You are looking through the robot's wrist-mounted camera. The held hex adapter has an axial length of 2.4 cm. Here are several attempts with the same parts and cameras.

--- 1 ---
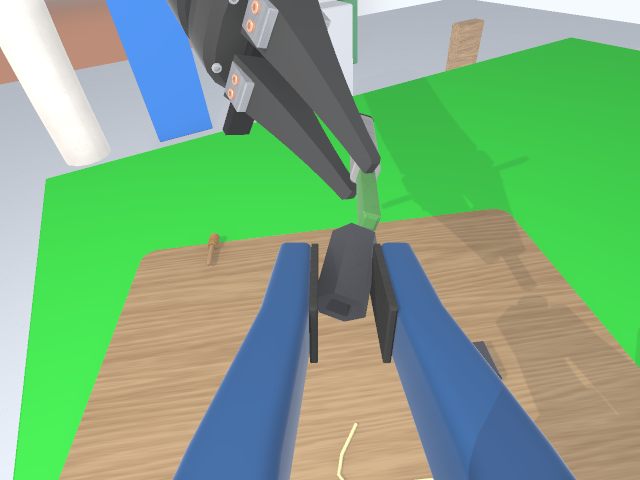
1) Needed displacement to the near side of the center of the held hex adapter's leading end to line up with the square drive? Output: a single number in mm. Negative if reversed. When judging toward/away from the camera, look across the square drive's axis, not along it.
-2.2

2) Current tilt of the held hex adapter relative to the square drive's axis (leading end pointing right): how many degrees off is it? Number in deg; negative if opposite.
11

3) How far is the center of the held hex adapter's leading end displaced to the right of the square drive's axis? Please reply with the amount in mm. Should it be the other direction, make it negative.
-4.7

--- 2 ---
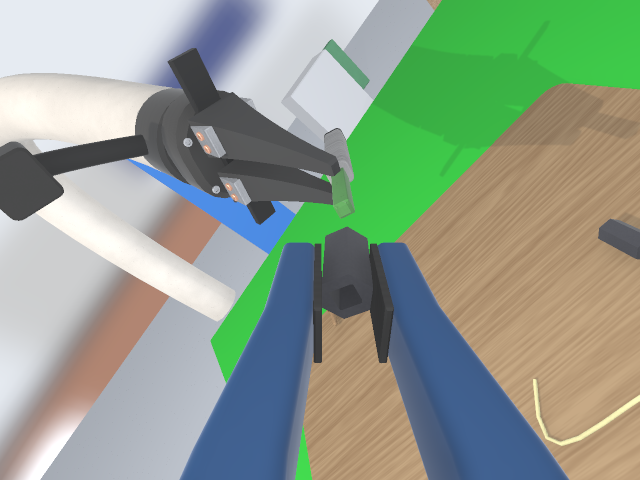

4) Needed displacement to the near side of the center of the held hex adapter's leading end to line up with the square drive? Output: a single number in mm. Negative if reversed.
0.8

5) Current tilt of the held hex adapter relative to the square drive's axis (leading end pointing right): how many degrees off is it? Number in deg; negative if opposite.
3

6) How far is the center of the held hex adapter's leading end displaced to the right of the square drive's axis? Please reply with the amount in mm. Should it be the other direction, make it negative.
-1.2

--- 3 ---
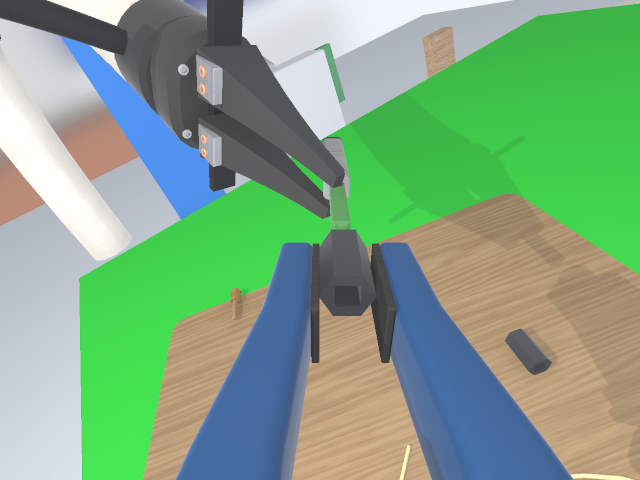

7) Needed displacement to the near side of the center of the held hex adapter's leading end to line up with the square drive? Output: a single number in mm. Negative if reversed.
0.0

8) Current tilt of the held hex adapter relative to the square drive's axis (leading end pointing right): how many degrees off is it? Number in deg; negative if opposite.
0

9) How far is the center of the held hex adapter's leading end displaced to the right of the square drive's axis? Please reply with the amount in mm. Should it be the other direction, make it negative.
0.0
